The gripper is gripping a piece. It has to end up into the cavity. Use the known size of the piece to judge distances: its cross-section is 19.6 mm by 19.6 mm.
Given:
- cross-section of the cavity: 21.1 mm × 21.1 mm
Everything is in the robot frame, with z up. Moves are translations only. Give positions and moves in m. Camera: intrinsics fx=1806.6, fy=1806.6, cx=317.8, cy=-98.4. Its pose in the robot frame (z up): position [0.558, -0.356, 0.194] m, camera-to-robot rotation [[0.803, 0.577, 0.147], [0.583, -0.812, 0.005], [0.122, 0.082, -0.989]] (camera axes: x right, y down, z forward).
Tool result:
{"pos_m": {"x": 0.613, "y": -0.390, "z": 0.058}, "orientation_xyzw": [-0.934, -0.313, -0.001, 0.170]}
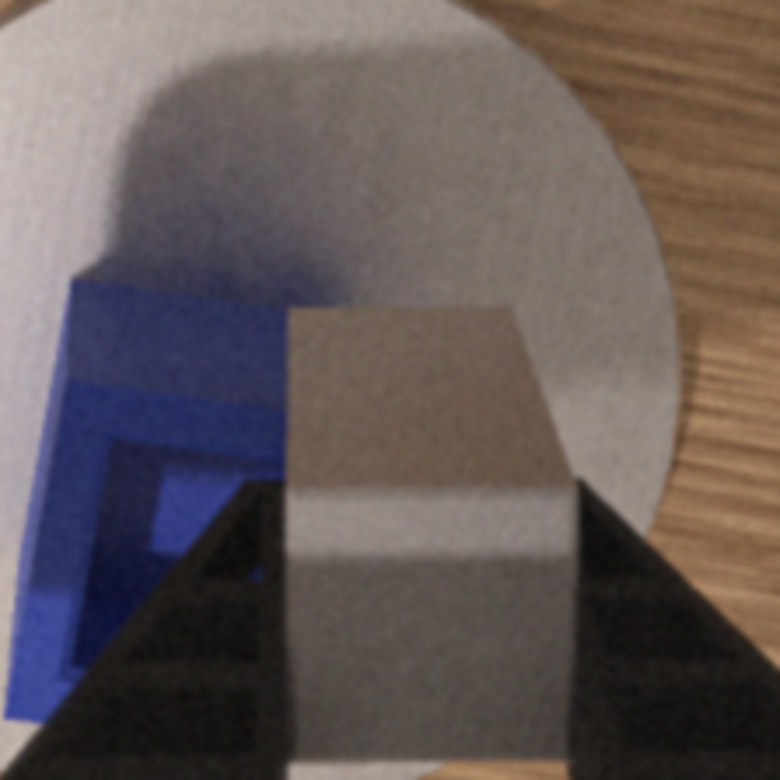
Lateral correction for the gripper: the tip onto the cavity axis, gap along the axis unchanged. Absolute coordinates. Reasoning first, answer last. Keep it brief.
Now at {"x": 0.613, "y": -0.390, "z": 0.058}
Move by {"x": -0.005, "y": -0.022, "z": 0.000}
x: 0.613 - 0.005 = 0.608
y: -0.390 - 0.022 = -0.412
z: 0.058 + 0.000 = 0.058
So: {"x": 0.608, "y": -0.412, "z": 0.058}
